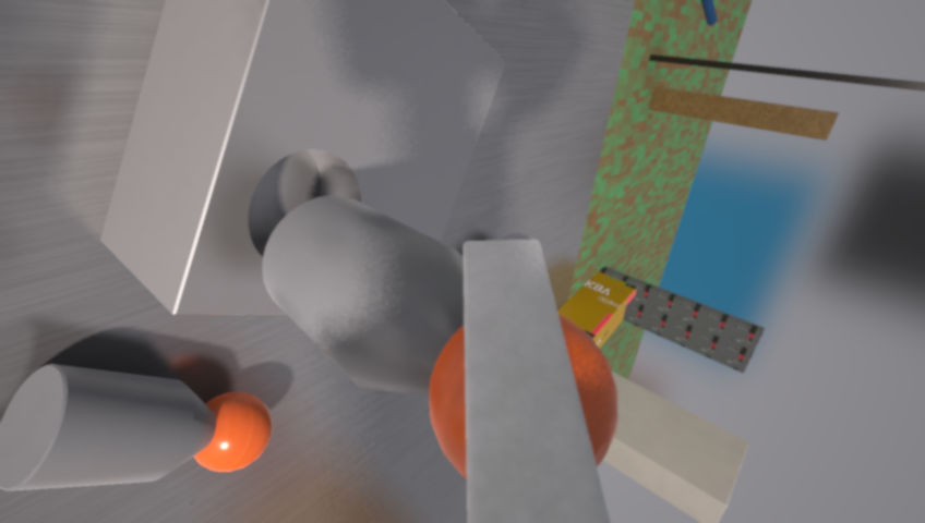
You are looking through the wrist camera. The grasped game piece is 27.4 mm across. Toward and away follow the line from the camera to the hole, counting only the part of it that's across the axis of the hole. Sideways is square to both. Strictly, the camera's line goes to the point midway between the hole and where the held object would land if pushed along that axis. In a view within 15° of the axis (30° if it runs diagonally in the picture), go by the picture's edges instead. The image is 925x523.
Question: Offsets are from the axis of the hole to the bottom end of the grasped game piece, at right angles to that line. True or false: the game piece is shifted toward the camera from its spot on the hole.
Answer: True
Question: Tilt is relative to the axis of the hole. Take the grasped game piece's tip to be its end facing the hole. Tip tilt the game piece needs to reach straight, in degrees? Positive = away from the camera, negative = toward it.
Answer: -7°
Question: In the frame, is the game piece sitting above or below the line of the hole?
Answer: Below
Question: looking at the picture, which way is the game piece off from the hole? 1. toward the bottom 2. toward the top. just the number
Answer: 1
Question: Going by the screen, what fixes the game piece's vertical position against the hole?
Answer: Bring it higher
